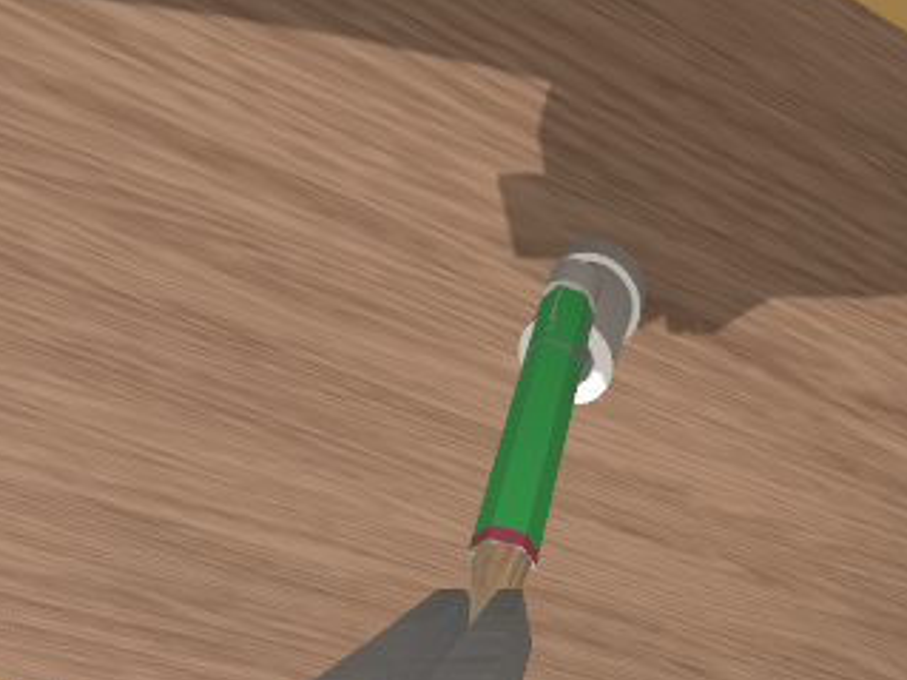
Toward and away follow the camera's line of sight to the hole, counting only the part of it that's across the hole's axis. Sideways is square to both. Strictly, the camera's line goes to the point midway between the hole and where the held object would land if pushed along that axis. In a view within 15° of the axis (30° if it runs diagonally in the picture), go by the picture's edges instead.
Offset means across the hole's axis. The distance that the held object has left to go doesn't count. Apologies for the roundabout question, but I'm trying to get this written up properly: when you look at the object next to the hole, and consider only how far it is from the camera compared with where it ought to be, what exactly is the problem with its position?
It's too close to the camera
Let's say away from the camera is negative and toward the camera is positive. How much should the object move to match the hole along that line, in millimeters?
-18.3 mm
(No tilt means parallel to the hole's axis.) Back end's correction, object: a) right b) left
b
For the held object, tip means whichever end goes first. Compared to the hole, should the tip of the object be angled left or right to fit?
Right.
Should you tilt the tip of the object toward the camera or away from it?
away
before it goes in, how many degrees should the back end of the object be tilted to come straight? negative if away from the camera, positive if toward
+17°
